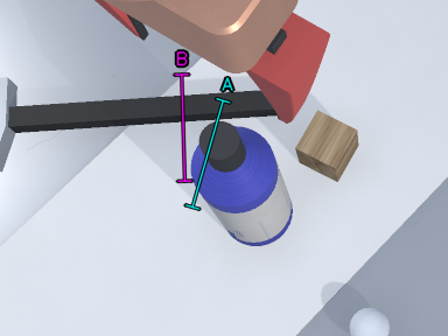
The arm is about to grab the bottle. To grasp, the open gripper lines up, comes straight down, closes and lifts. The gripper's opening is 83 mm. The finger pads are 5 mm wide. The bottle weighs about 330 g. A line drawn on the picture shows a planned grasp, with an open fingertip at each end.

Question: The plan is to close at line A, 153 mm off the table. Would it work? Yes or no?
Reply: No
